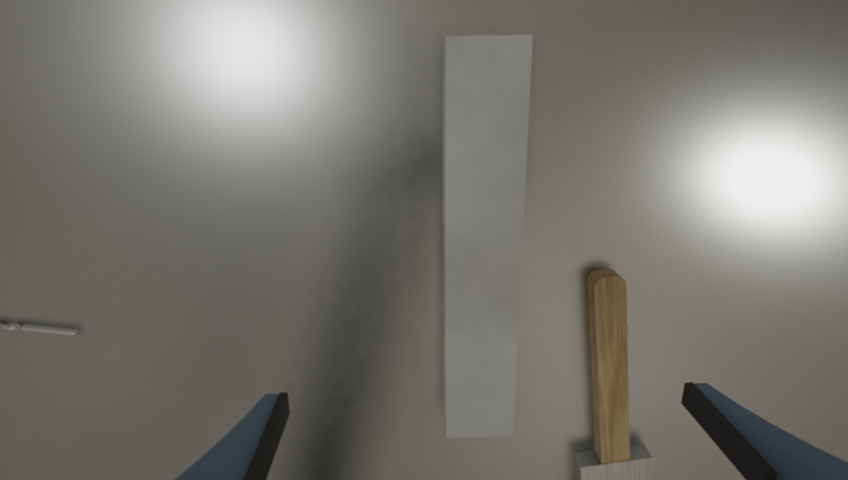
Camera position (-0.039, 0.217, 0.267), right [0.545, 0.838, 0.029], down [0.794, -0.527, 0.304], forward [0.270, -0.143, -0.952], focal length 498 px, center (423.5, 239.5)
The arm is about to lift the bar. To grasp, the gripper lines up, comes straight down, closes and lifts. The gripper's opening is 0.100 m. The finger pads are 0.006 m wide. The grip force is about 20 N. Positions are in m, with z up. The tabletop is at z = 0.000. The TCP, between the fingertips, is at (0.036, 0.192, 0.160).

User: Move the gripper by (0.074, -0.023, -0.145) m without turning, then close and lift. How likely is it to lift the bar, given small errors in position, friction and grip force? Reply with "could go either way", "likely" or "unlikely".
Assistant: likely

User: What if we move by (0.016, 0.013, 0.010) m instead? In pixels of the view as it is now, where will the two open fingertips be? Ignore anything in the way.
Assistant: (364, 449) and (777, 437)
